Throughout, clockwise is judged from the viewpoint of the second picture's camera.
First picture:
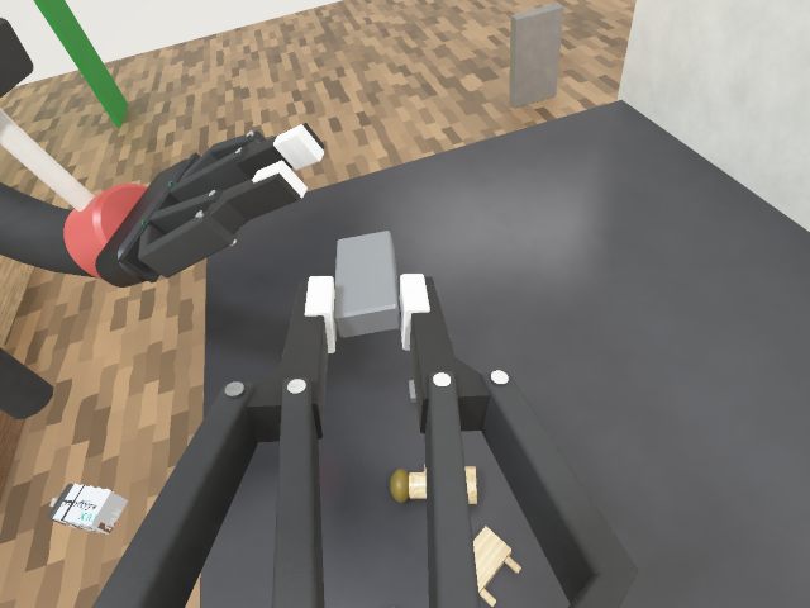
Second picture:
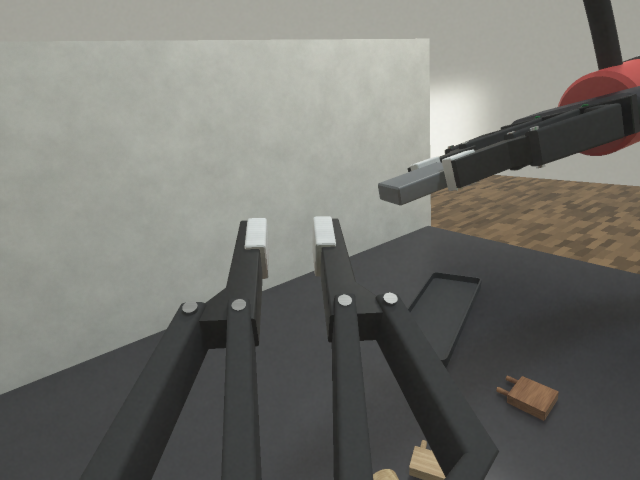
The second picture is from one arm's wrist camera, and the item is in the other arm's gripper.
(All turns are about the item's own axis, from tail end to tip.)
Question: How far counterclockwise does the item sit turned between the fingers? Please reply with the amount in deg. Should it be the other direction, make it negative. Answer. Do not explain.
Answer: -11
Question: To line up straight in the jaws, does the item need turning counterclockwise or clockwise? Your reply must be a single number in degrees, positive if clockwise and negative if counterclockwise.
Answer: -11
